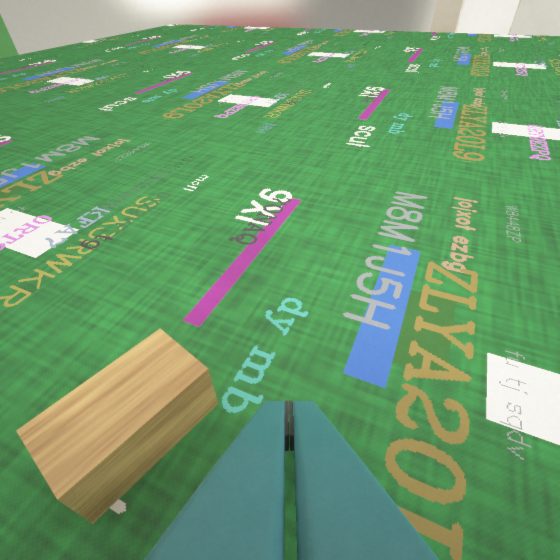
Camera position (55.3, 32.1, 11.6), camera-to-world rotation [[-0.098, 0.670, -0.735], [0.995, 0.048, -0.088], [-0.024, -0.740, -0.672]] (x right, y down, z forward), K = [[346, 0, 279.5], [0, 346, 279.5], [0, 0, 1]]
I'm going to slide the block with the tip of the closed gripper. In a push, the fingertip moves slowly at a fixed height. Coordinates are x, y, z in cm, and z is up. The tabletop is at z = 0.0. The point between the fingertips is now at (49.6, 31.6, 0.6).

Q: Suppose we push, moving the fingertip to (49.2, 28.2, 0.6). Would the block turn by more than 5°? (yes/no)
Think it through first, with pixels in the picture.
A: The push goes from (288, 406) to (192, 388).
In the picture, it goes mostly left.
The center of mass is at (130, 415). Projected to the push's height, it's at (134, 422).
The push's line passes above the center of mass.
Pushing left, above the center of mass, turns it counterclockwise.
Answer: yes

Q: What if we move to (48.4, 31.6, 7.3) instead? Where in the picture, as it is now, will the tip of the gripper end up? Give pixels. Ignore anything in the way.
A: (291, 215)

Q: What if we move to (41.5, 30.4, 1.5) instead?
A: (276, 241)

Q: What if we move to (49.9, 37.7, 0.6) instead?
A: (482, 432)

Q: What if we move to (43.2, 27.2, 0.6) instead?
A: (208, 274)

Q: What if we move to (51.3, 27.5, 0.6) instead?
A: (153, 448)
